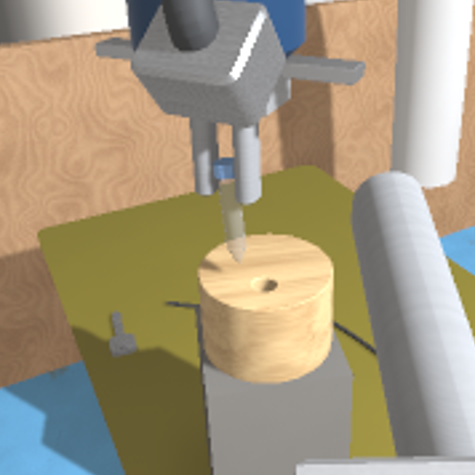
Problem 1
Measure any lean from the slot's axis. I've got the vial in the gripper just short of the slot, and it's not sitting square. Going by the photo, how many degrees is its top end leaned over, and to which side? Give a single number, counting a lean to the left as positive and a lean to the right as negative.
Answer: 4.0°

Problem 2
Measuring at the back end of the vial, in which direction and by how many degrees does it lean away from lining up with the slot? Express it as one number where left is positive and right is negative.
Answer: +4.0°

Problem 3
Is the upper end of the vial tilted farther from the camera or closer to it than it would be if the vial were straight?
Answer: farther

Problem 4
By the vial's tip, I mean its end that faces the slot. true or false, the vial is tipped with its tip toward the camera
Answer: true

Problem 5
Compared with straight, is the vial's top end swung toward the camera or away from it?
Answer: The top end is swung away from the camera.

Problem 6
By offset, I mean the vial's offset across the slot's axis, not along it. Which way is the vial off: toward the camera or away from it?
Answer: Away from the camera, 6.6 mm.

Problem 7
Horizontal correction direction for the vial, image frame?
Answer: right

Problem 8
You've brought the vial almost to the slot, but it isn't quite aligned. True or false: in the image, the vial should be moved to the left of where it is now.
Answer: False
